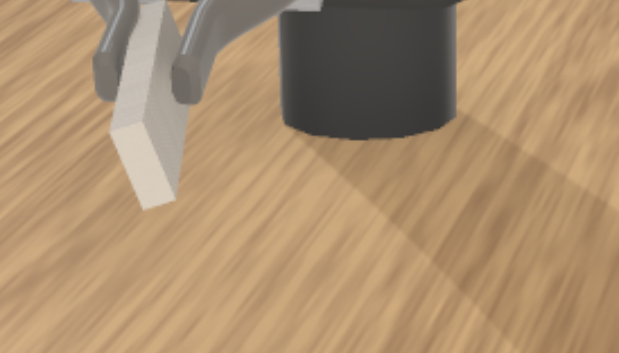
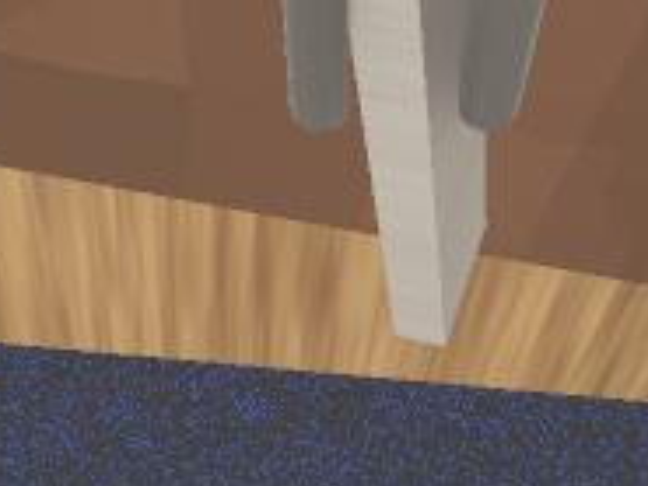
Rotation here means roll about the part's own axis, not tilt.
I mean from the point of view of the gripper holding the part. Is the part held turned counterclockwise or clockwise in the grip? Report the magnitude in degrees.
18 degrees clockwise
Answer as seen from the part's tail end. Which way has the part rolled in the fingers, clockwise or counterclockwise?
clockwise
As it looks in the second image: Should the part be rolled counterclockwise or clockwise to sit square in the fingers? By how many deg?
18 degrees counterclockwise
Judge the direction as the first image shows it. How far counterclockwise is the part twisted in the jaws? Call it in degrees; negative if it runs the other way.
+18
